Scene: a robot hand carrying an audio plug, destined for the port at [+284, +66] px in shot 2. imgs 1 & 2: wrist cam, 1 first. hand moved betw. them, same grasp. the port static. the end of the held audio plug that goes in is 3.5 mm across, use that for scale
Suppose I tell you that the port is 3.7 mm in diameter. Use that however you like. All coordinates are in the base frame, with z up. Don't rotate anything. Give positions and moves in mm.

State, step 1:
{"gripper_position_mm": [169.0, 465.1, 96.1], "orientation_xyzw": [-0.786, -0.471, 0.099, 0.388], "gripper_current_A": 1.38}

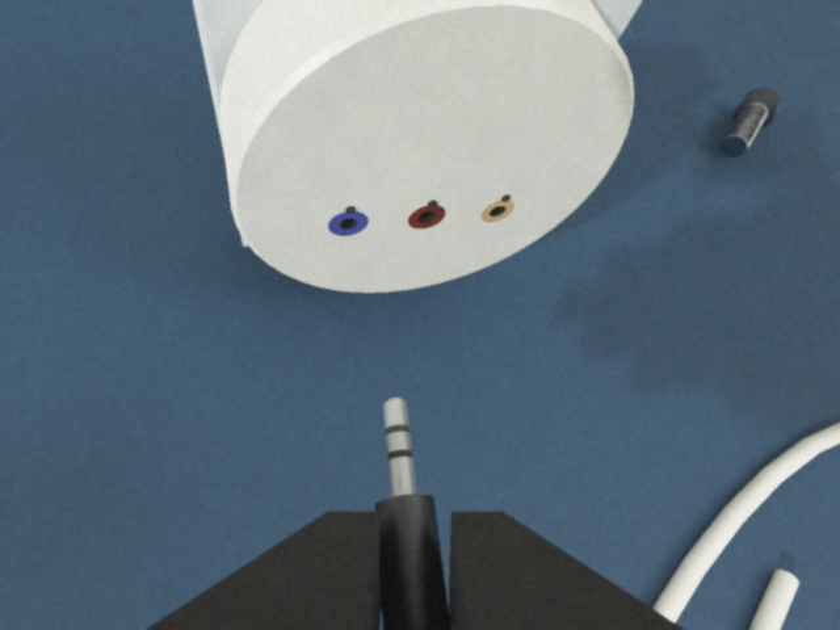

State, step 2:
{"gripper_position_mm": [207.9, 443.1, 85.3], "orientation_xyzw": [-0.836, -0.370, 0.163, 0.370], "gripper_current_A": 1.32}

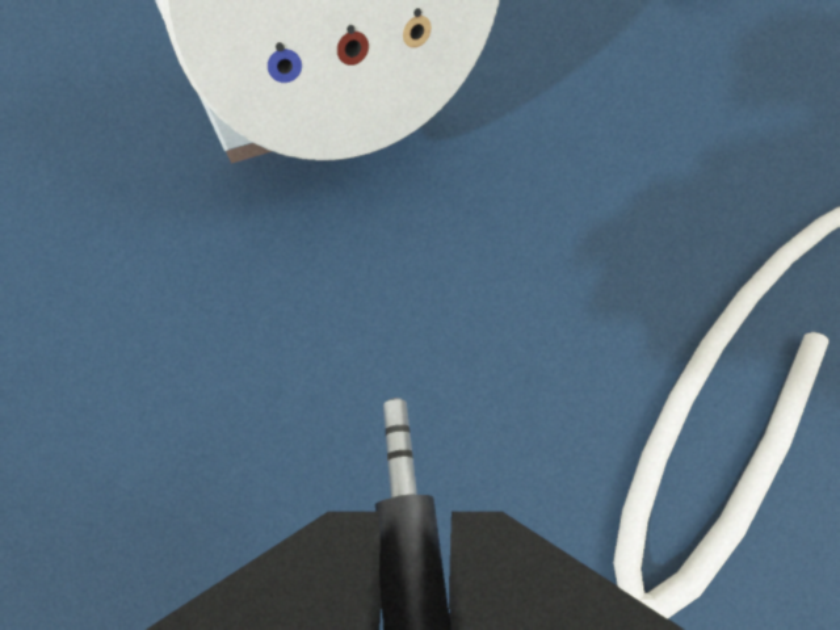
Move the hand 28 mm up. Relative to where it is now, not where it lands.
[0.0, 0.0, 28.0]
